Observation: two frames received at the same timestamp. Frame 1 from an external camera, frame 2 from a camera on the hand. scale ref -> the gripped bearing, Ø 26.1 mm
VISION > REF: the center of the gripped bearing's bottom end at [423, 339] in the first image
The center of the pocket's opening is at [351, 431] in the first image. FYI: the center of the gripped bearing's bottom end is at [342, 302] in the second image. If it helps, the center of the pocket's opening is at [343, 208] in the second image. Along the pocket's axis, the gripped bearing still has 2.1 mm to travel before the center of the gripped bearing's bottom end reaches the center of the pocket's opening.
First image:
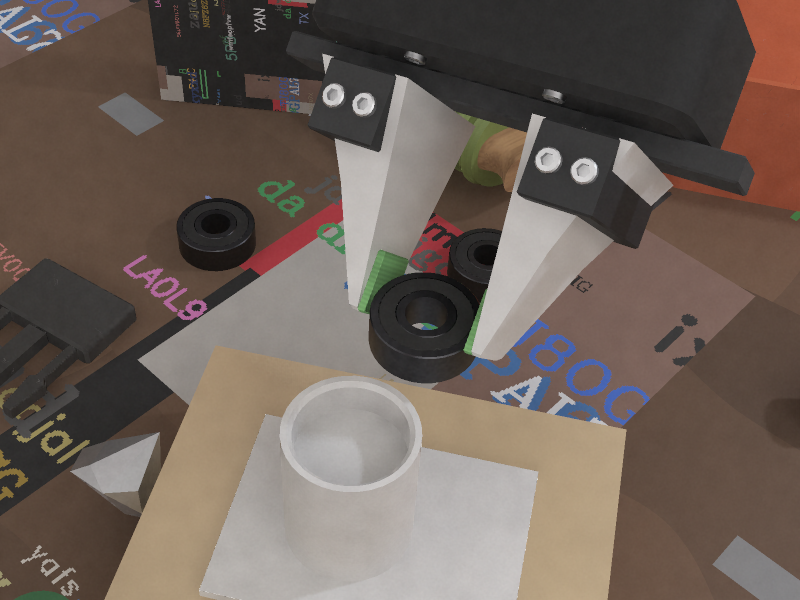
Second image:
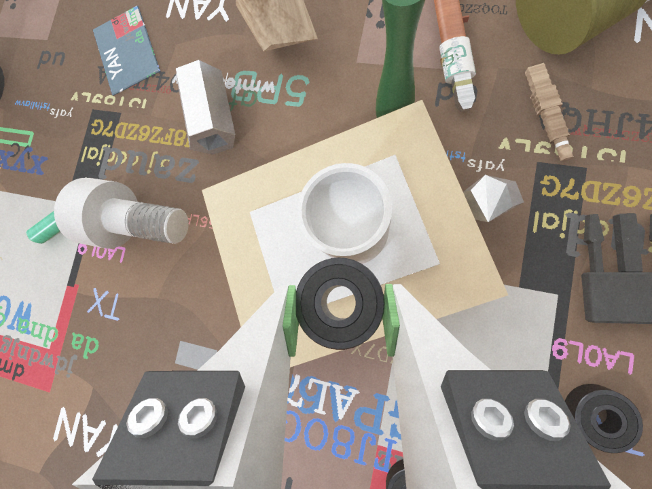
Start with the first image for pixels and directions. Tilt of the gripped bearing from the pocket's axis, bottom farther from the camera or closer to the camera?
farther
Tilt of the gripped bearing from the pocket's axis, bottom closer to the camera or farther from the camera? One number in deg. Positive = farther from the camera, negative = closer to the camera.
2
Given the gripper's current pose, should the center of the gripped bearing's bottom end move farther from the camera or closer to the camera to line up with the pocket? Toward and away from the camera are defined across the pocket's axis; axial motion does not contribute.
closer
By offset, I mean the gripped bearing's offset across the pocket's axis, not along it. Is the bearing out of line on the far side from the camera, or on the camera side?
On the far side from the camera, 26 mm.
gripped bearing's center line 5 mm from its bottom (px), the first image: [425, 325]
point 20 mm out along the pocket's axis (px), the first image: [352, 375]
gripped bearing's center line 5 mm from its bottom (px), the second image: [340, 302]
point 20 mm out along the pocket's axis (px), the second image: [335, 190]
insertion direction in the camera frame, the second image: [0.16, 0.12, 0.98]
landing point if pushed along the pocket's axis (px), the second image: [343, 301]
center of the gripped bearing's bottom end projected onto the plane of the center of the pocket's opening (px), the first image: [423, 344]
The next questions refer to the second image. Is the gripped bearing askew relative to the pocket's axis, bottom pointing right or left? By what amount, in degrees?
right, 1°
